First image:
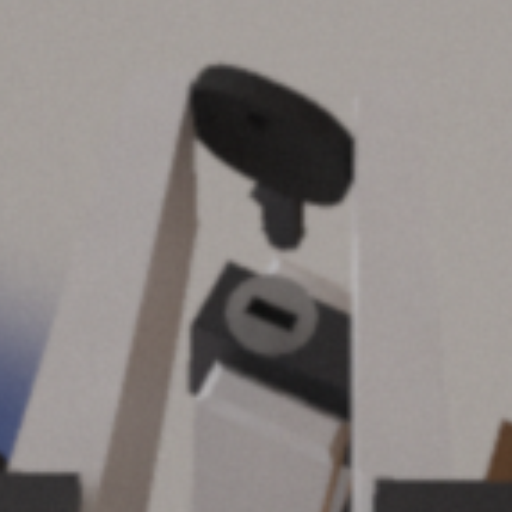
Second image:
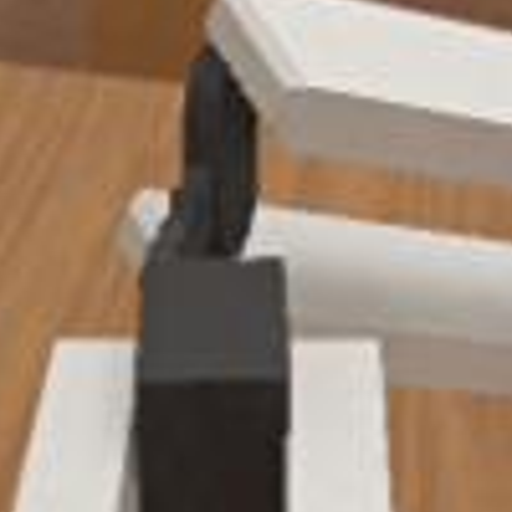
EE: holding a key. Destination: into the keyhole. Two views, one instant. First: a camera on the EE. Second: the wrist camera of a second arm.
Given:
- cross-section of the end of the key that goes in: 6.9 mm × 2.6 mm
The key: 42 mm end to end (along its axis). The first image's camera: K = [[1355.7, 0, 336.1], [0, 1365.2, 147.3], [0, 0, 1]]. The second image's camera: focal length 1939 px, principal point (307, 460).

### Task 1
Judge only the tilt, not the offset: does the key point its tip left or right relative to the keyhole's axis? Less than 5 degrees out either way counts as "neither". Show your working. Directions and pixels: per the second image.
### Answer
Tip at (152, 284)
30 mm back along its center line: (219, 156)
If it were straight, that would be at (162, 161)
The difference has a component of 56.6 px right
At about 9.69 px/mm, that's 56.6 / 9.69 = 5.8 mm
Its tail end leans asin(5.8 / 30) = 11° that way, so its tip points left
Final answer: left

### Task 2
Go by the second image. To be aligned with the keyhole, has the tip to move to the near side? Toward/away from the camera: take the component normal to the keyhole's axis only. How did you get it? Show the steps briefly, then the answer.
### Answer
The second image: tip at (152, 284), keyhole at (210, 357)
The first image: tip at (279, 240), keyhole at (271, 314)
Let g be the gap along the axis, d the offset away from the second image's camera, and s the offset to the right in the second image
s ≈ -5.4 mm
In the second image it looks 6.5 mm out along the axis: 0.46 g - 0.89 d - 0.03 s = 6.5
In the first image it looks -0.4 mm across the axis (right is positive): 0.97 d - 0.23 s = -0.4
Solving: g = 10.5 mm, d = -1.7 mm
Final answer: no

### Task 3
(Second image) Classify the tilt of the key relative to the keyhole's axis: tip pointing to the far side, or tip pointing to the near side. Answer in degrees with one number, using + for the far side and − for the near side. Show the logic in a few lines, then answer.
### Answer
Tip at (152, 284)
30 mm back along its center line: (219, 156)
If it were straight, that would be at (162, 161)
The difference has a component of 10.3 px to the near side
At about 9.1 px/mm, that's 10.3 / 9.1 = 1.1 mm
Its tail end leans asin(1.1 / 30) = 2° that way, so its tip points to the far side
Final answer: 2

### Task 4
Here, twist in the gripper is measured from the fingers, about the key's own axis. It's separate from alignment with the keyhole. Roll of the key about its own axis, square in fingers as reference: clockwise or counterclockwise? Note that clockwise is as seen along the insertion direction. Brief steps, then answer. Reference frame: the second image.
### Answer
Across its tip, its midline runs from (138, 284) to (166, 285)
Square in the fingers, that would run from (139, 278) to (165, 290)
So it's rolled about 26° clockwise
Final answer: clockwise
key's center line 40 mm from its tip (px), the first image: (269, 102)
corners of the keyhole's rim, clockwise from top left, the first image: (252, 295), (299, 316), (290, 333), (243, 311)
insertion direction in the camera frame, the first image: [-0.11, 0.59, 0.80]
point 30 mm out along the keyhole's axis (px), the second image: (213, 219)
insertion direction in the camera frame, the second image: [0.03, 0.50, -0.86]
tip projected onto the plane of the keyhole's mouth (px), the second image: (148, 336)
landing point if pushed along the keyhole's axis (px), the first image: (273, 279)
